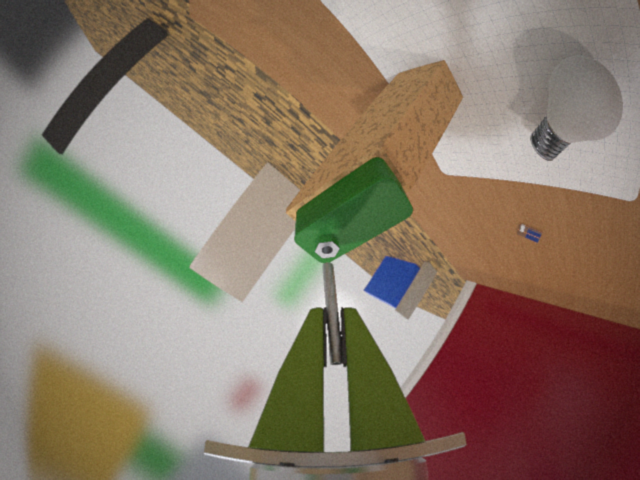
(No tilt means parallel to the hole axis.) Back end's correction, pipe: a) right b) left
b
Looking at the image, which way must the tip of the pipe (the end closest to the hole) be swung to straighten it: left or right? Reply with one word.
right
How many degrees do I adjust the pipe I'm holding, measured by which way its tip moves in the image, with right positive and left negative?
1.7°
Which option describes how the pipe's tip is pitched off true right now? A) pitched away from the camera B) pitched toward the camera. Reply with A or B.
B
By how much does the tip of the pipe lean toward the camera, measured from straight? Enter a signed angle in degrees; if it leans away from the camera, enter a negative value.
5.4°
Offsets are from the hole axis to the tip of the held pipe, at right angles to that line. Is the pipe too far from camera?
Yes
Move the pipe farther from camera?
No
